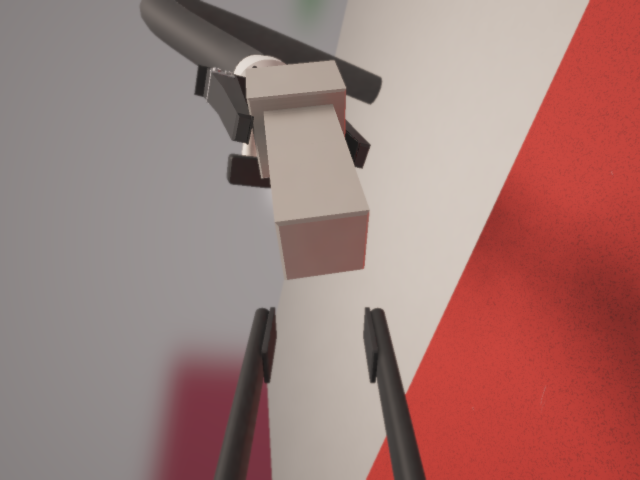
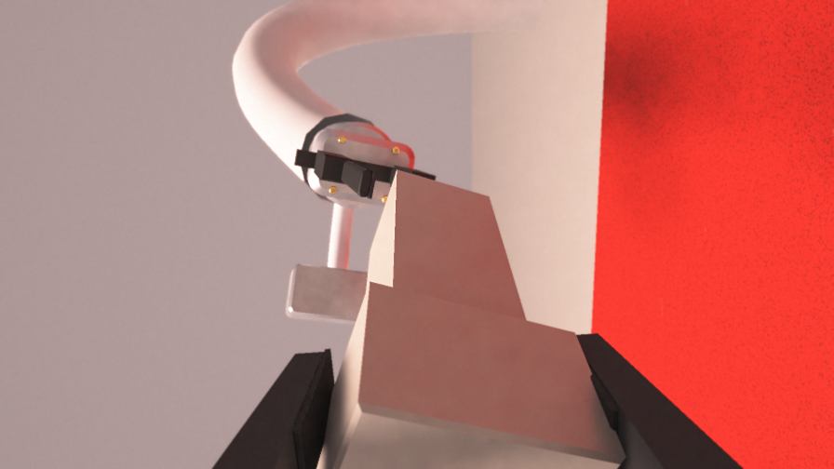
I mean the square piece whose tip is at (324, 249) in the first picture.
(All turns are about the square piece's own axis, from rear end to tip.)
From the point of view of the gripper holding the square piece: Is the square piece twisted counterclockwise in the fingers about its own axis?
No
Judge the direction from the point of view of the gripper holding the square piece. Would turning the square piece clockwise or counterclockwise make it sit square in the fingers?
Counterclockwise
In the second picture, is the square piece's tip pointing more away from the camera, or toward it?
Away
